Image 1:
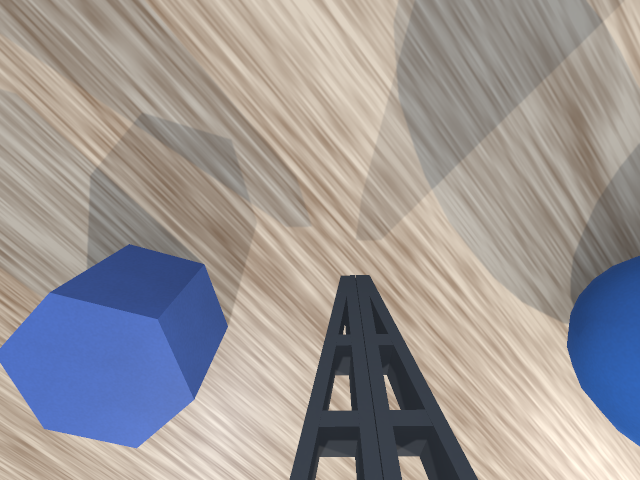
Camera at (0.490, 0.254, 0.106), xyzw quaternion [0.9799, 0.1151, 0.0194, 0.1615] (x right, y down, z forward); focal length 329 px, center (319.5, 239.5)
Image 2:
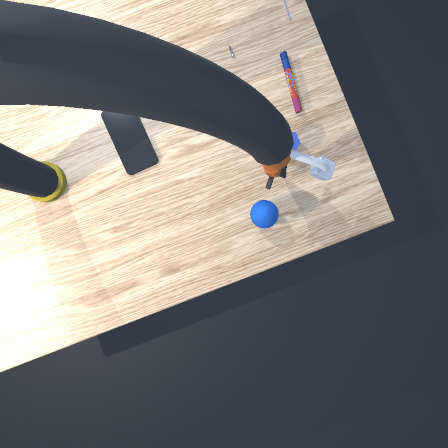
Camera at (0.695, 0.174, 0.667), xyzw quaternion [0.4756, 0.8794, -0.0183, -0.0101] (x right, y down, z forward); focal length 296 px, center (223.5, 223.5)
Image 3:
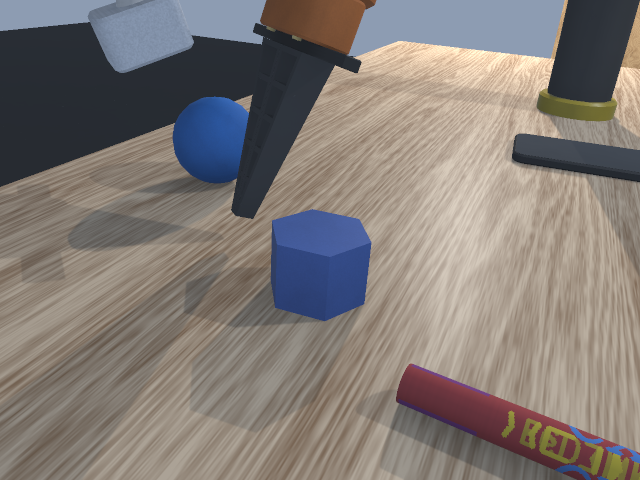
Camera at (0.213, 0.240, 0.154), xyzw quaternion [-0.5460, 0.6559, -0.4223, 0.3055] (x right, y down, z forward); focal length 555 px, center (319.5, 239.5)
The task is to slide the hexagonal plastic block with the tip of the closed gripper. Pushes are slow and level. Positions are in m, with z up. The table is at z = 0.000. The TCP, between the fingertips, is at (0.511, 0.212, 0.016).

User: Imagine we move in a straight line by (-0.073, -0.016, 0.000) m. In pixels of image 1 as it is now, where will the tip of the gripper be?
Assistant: (107, 283)

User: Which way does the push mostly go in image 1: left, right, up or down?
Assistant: left

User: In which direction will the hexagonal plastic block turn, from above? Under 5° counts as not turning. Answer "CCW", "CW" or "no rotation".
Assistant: CCW

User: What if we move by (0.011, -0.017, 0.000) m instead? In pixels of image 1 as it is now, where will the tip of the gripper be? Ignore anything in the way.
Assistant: (372, 341)

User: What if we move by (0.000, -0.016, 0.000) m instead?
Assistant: (340, 333)
